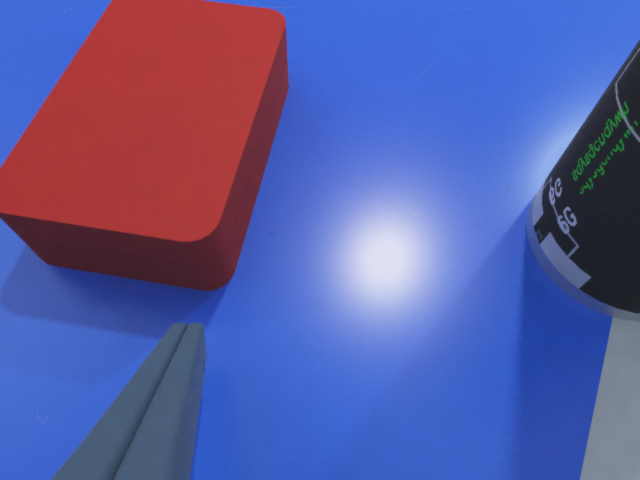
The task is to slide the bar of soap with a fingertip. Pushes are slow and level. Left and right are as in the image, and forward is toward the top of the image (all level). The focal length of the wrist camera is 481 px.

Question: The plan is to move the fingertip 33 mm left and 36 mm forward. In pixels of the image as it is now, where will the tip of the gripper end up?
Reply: (87, 213)

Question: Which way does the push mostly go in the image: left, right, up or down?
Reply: up

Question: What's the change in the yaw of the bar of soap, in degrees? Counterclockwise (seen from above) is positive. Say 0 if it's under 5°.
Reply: -15
